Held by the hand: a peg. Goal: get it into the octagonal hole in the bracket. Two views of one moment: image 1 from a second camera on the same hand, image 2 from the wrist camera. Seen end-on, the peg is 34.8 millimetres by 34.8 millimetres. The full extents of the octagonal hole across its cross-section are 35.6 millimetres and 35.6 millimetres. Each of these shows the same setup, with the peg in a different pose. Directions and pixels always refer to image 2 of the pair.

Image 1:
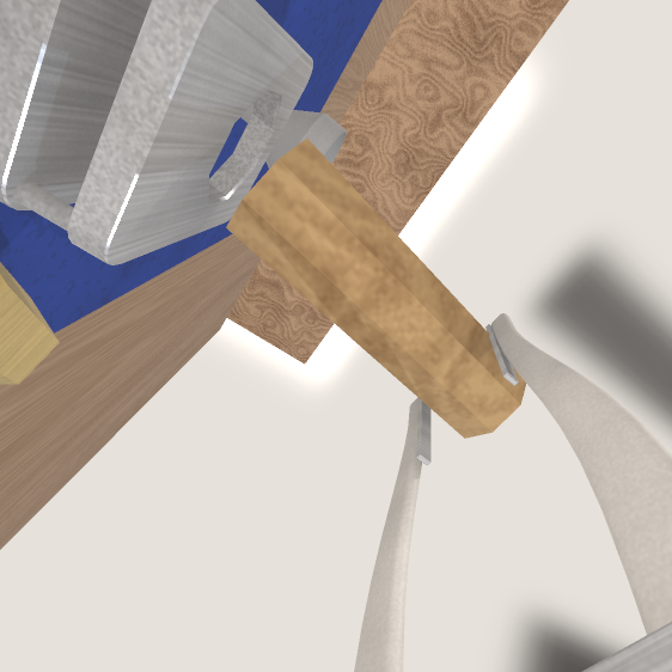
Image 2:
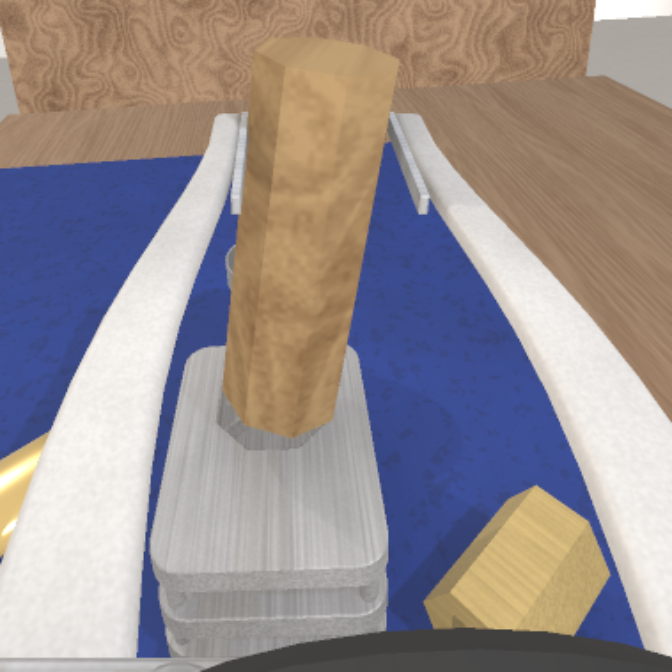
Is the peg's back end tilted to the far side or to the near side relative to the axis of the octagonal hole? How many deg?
1° to the near side
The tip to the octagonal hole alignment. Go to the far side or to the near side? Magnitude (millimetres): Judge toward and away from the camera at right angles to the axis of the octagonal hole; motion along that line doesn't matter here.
6.1 mm to the far side
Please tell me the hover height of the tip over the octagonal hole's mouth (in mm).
11.5

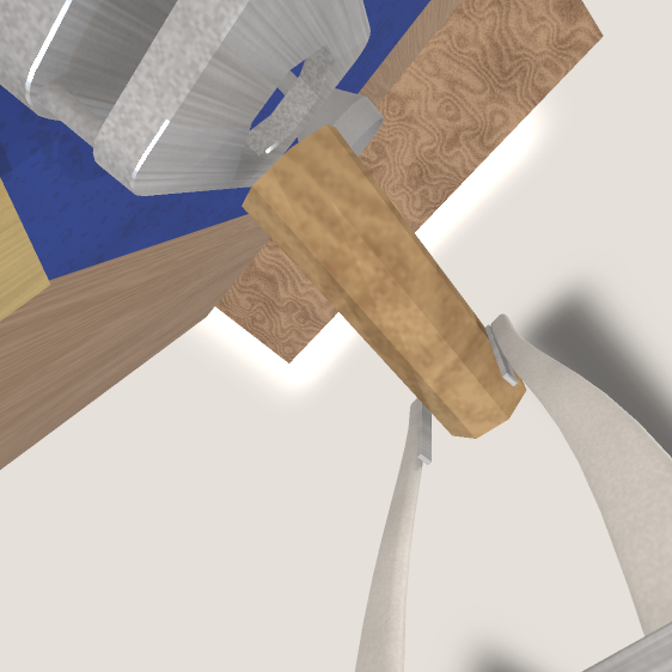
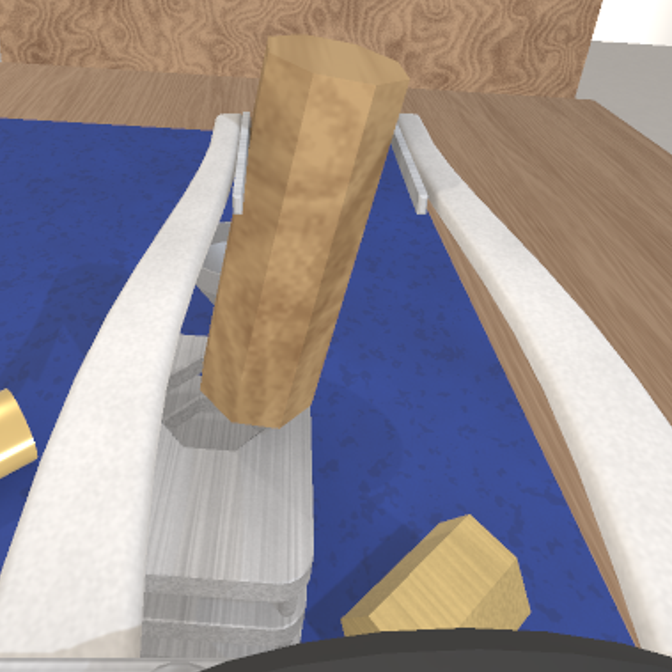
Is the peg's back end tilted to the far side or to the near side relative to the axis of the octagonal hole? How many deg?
0°
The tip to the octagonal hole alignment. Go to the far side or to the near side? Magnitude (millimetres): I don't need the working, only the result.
0.2 mm to the near side
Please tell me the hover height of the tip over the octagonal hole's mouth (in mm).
8.8

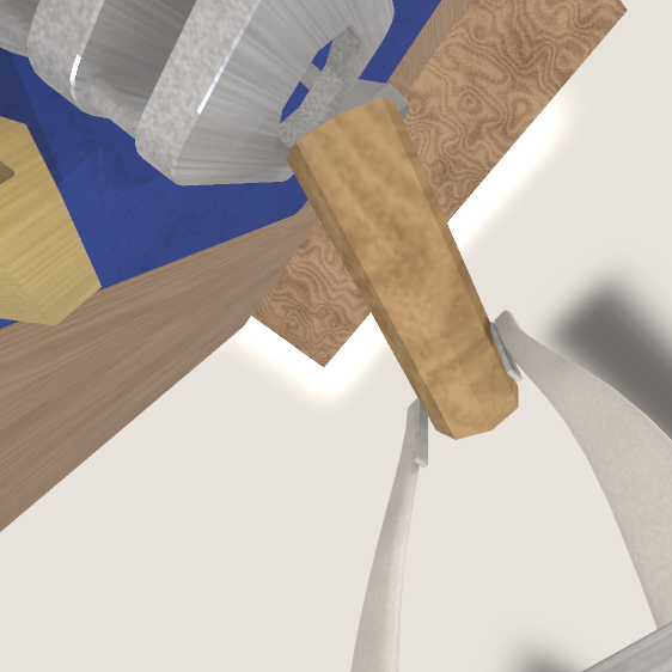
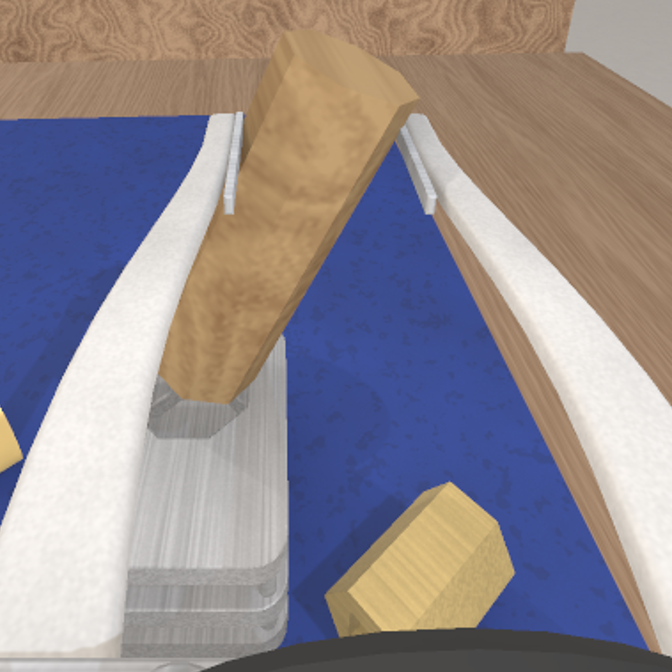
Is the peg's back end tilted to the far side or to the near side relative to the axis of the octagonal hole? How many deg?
6° to the near side
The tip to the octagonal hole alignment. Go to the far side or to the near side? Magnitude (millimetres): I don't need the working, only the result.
4.6 mm to the near side
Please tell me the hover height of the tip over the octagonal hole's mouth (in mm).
8.8
